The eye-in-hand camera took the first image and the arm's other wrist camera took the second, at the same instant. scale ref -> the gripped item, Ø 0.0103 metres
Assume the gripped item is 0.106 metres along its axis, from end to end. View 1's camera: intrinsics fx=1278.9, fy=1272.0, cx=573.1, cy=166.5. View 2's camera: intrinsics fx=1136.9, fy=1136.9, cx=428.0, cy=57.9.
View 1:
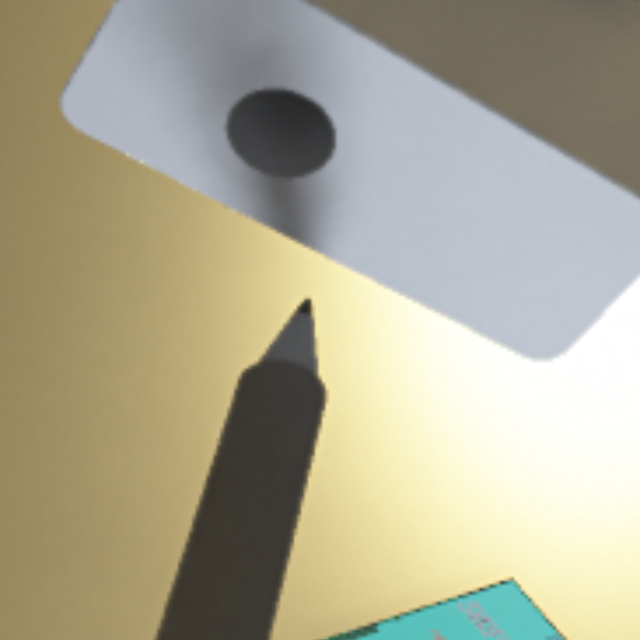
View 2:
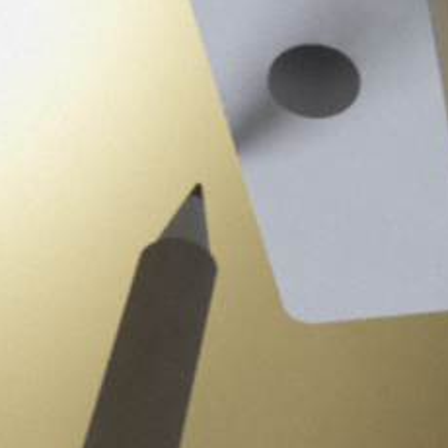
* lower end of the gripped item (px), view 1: (307, 300)
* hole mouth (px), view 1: (281, 134)
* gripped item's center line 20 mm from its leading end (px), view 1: (275, 418)
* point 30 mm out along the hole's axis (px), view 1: (223, 309)
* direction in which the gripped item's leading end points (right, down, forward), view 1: [0.01, -0.58, 0.82]
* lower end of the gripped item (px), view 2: (198, 185)
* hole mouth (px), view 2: (314, 82)
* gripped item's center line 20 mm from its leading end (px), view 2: (172, 289)
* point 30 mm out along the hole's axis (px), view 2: (292, 242)
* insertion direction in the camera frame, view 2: [0.00, -0.58, 0.81]
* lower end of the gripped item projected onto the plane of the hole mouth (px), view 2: (200, 178)
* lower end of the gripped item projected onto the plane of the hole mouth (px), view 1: (309, 292)
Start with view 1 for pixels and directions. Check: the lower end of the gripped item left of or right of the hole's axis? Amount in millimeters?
8.4 mm right
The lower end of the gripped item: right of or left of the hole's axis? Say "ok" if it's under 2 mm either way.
right
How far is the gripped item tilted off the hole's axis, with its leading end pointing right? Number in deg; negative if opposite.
1
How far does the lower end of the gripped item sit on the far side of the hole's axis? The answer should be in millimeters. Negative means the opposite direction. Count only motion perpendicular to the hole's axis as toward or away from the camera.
22.7
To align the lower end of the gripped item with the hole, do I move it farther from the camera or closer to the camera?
closer
